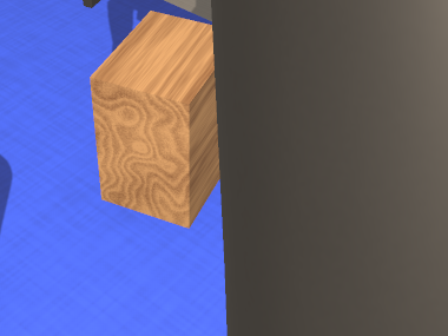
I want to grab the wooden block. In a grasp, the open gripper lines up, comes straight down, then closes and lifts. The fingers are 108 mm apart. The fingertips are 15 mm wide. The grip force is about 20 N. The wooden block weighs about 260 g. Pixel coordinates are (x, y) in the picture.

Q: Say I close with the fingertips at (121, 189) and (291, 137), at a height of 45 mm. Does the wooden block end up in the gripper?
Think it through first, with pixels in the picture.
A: Way in: clear.
The fingers overlap it by 49 mm from their tips.
They meet a corner or a slope.
That's too steep for friction to hold.
Answer: No.
